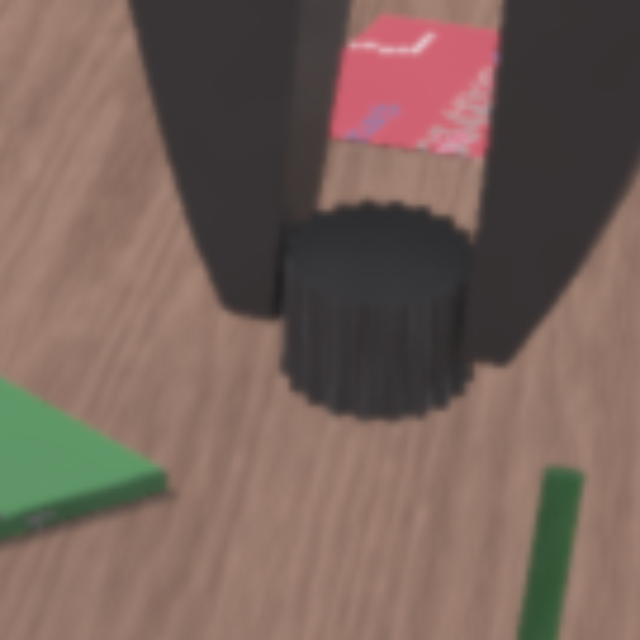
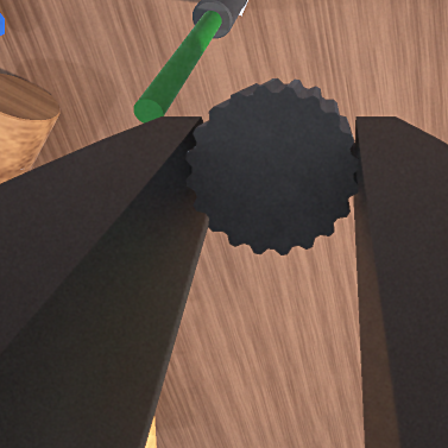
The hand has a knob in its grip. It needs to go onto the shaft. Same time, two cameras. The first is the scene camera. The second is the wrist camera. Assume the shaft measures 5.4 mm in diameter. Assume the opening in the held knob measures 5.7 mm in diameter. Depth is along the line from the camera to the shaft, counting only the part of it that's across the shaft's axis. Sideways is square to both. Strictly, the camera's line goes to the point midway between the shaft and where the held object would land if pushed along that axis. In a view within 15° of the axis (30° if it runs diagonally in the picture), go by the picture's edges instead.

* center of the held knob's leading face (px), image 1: (378, 367)
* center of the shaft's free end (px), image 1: (564, 472)
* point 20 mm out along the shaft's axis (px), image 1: (589, 322)
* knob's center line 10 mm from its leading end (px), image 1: (380, 302)
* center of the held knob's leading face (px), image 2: (284, 147)
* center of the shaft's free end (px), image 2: (148, 112)
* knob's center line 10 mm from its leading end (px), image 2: (278, 160)
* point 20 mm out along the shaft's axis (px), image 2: (104, 175)
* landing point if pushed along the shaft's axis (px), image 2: (288, 124)
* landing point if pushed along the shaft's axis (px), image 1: (369, 428)
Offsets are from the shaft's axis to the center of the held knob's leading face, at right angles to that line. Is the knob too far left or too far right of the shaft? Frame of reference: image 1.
left
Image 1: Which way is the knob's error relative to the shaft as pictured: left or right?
Left
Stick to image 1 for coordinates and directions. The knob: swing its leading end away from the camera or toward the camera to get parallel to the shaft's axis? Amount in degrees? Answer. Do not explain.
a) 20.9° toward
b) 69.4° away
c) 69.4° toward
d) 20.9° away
a
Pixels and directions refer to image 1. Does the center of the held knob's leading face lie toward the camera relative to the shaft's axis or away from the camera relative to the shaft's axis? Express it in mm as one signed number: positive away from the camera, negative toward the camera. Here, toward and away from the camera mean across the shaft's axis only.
7
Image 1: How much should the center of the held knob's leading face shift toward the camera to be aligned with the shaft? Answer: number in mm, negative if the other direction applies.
7
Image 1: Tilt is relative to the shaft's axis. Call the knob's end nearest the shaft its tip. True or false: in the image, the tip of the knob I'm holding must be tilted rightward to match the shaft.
False
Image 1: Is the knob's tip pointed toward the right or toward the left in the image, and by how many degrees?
Toward the right, 4.4°
